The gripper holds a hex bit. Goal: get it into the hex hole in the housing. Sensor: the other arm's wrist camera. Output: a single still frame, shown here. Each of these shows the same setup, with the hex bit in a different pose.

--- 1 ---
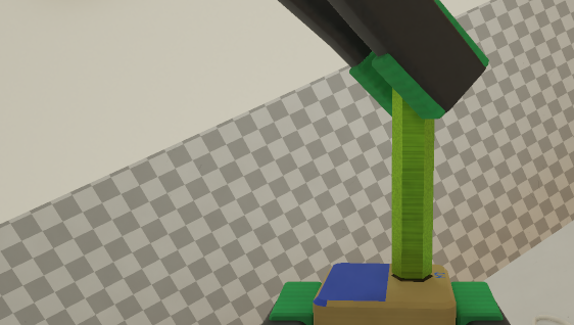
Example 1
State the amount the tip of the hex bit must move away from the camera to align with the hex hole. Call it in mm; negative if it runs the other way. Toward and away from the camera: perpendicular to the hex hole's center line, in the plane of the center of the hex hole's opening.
0.0

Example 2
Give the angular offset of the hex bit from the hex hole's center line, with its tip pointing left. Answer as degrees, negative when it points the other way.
0

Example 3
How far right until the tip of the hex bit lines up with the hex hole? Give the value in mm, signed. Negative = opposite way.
0.1

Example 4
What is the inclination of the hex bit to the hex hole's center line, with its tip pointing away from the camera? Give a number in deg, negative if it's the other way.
0
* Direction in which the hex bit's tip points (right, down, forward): [0.00, 0.99, 0.16]

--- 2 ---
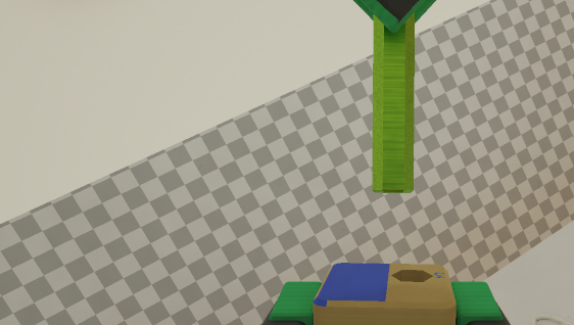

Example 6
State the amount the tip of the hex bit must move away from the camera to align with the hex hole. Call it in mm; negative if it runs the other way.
0.2

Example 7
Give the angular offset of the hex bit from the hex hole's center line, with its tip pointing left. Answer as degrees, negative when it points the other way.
0

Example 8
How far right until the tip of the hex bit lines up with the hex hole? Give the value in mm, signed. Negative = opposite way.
4.5

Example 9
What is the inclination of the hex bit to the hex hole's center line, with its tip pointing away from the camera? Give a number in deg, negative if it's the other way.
-10
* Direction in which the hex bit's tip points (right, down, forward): [-0.01, 1.00, -0.01]

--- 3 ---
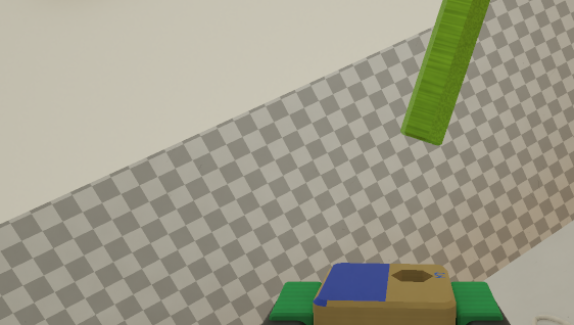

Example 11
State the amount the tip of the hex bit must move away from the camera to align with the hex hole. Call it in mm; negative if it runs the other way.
7.9

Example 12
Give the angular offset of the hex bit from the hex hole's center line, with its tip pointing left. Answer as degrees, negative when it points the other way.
18

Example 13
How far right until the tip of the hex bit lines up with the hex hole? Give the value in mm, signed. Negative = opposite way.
-1.2

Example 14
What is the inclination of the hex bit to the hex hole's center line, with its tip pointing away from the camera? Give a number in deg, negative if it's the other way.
-3
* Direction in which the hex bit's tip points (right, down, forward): [-0.31, 0.94, 0.12]

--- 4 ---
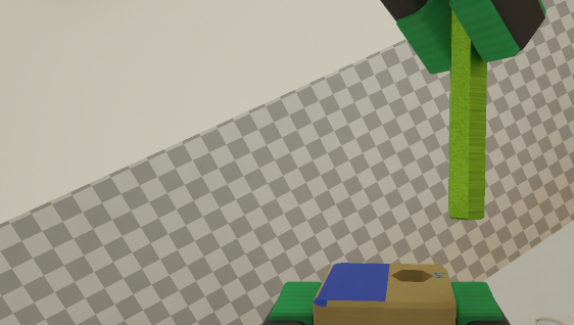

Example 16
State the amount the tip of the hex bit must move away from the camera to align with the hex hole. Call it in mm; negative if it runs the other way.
-6.5

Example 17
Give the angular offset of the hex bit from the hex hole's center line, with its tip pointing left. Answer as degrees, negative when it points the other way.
-1

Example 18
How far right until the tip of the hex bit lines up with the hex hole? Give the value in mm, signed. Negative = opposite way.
-11.9

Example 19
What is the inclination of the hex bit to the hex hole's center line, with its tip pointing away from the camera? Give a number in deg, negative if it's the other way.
-5
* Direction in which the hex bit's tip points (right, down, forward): [0.00, 1.00, 0.07]

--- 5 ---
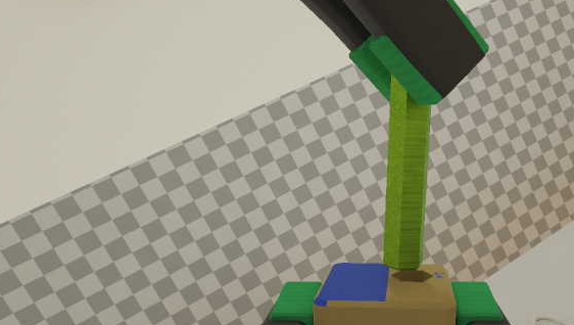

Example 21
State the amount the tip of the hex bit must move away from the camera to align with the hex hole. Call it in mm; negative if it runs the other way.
2.1

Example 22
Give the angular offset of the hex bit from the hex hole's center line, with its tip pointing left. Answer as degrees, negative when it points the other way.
2

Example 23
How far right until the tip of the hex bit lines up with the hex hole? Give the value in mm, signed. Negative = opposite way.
2.1

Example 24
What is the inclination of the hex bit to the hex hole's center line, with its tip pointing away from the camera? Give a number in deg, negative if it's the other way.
0
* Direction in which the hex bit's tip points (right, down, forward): [-0.04, 0.99, 0.16]

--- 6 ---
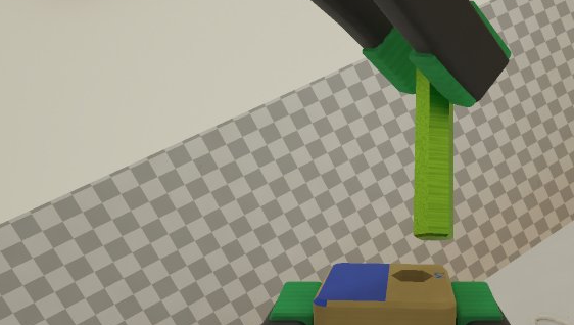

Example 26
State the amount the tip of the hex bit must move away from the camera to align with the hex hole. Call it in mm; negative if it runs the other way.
1.7

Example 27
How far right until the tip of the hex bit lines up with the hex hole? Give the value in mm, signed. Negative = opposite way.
-4.6

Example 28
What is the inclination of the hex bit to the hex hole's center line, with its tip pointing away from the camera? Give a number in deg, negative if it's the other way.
-22
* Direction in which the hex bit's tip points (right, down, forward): [-0.03, 0.98, -0.22]

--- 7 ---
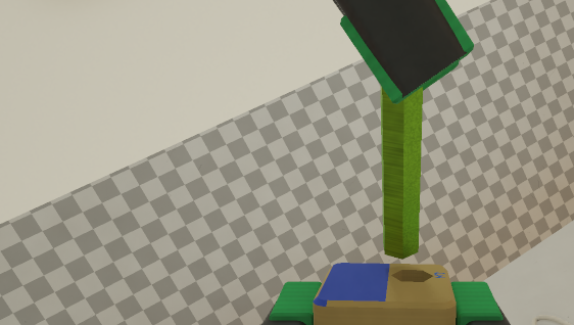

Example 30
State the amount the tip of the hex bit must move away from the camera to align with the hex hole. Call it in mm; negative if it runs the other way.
-6.4

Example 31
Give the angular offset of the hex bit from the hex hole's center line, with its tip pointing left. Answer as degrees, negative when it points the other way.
0

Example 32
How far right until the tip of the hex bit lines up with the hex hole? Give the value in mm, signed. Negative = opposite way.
2.8

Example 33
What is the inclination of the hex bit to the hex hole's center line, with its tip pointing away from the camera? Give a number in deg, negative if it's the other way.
21
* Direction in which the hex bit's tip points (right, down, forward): [0.01, 0.86, 0.51]

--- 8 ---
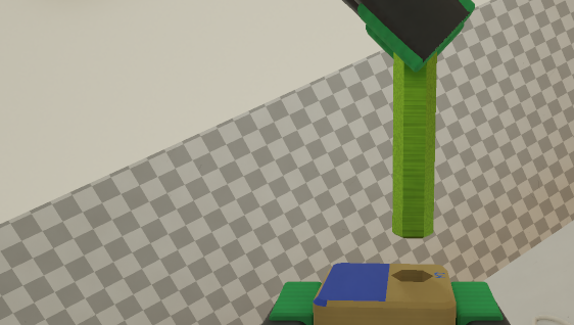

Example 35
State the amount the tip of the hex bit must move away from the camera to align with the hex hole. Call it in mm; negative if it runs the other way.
0.0

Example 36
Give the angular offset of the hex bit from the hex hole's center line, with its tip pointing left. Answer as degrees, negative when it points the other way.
0

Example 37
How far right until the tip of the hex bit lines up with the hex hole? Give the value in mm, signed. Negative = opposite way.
0.0

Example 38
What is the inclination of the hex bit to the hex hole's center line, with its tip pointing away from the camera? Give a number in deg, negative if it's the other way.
0
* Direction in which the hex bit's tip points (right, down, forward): [0.00, 0.99, 0.16]
